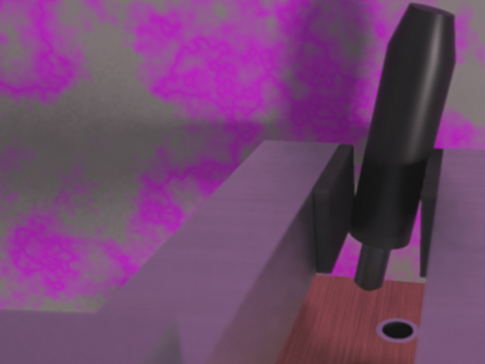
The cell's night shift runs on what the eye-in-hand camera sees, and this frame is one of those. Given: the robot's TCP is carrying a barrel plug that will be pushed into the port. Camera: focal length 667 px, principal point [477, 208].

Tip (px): [367, 285]
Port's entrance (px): [397, 330]
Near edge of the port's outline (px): [397, 339]
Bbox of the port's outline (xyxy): [381, 321, 413, 339]
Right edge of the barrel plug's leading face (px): [377, 287]
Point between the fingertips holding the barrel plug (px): [392, 182]
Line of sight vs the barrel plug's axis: 59.4 deg
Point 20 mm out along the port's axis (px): [406, 237]
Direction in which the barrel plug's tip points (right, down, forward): [-0.26, 0.89, 0.37]
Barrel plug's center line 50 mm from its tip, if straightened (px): [385, 10]
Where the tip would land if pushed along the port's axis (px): [364, 327]

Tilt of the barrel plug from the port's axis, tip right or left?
Left

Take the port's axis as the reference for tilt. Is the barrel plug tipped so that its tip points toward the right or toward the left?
Its tip points toward the left.

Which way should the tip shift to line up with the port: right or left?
Right

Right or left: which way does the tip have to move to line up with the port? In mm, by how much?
Right, 6.4 mm
